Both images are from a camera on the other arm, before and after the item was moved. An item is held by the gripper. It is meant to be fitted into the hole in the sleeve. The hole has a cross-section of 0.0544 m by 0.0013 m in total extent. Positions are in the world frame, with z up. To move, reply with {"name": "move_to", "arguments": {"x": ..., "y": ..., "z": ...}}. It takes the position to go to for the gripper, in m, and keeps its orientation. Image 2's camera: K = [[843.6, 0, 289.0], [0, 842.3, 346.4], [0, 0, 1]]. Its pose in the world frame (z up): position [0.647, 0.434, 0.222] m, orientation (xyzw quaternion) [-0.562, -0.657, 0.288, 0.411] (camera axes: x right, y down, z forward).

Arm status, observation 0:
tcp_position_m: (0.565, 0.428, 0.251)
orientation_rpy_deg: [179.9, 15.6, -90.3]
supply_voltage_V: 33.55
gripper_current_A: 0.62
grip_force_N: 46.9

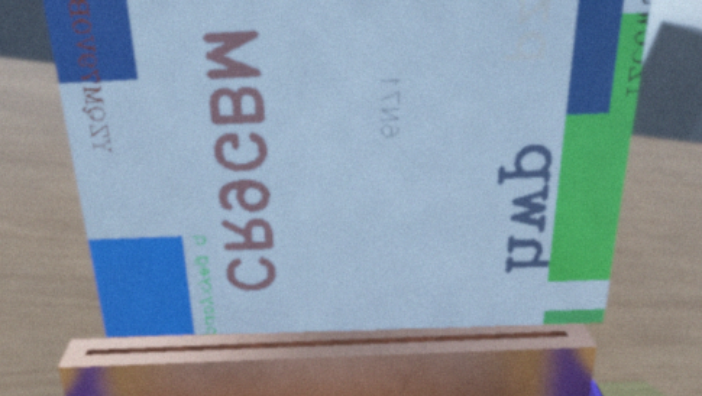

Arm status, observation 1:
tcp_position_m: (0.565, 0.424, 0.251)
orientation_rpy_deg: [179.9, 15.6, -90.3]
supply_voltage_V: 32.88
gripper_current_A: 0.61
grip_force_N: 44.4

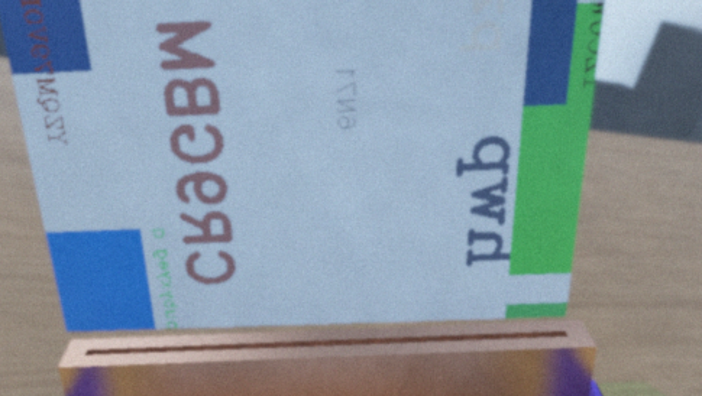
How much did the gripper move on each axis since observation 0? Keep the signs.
(0.000, -0.004, 0.000)
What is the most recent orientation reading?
[179.9, 15.6, -90.3]
